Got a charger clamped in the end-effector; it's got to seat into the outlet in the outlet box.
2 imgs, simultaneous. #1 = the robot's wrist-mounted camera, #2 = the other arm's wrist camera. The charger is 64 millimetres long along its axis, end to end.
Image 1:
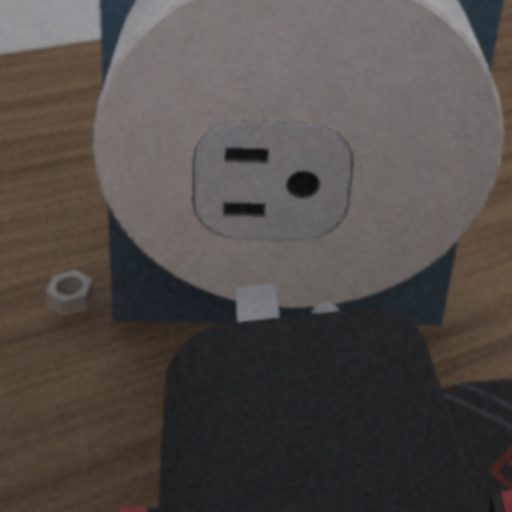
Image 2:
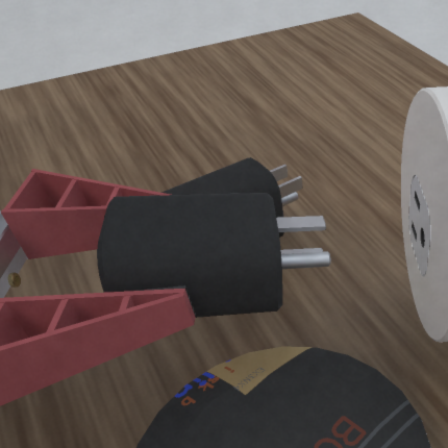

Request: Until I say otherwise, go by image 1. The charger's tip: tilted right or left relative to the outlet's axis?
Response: Left

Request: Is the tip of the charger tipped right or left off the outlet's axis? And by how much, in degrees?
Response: Left, 4°

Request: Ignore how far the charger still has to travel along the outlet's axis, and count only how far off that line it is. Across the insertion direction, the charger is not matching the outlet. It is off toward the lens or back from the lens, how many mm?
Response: Back from the lens, 3.9 mm.

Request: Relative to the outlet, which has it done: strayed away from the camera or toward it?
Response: away

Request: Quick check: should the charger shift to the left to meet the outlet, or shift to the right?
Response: It should shift to the left.

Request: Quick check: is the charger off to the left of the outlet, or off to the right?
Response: It's off to the right.

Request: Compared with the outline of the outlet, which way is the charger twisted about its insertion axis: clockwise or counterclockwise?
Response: It's twisted counterclockwise.

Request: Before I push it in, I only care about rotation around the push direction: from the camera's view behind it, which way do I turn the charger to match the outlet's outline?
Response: Clockwise

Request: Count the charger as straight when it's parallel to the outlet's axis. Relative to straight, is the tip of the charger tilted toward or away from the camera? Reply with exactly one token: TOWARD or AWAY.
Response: AWAY
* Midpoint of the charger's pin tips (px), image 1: (289, 316)
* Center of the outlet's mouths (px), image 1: (272, 183)
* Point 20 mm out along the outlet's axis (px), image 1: (272, 253)
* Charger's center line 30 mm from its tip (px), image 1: (309, 463)
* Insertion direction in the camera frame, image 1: [-0.07, -0.47, 0.88]
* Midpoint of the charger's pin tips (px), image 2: (326, 248)
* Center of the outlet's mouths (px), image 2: (418, 226)
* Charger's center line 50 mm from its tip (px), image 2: (163, 256)
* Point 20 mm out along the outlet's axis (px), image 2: (358, 230)
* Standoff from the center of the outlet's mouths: 30.8 mm
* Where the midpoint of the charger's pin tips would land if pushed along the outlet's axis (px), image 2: (419, 240)
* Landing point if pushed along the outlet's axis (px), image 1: (286, 199)
